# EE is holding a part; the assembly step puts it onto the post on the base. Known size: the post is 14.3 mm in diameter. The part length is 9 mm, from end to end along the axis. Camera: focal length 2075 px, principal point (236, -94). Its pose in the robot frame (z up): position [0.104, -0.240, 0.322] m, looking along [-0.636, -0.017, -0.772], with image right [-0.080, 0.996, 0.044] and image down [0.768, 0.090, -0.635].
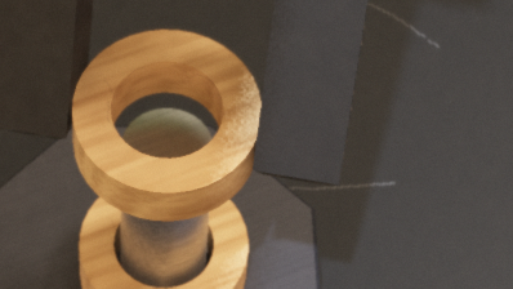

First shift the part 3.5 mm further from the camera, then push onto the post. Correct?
No. Swing the part's upper end 3° further from the camera, pivoting on its lower end. Then make that move, and slide it straight on.
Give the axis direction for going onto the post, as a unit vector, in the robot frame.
[0.00, 0.00, -1.00]
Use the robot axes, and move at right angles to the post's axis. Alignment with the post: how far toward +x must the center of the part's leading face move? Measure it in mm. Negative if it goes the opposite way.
-3.6
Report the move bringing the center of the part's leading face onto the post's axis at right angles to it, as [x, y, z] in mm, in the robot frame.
[-3.6, -0.1, 0.0]
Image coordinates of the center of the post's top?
(167, 146)
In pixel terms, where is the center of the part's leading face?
(166, 139)
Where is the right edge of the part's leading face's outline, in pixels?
(258, 142)
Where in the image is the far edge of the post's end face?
(168, 108)
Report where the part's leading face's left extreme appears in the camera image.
(73, 136)
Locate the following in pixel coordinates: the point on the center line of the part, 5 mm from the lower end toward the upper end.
(166, 122)
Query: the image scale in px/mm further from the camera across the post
5.5
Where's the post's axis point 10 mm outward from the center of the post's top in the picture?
(168, 110)
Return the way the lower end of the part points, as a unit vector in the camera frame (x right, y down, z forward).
[-0.04, 0.60, 0.80]
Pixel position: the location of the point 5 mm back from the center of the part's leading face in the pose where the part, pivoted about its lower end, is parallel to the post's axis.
(166, 121)
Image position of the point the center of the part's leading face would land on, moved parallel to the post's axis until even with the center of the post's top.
(165, 166)
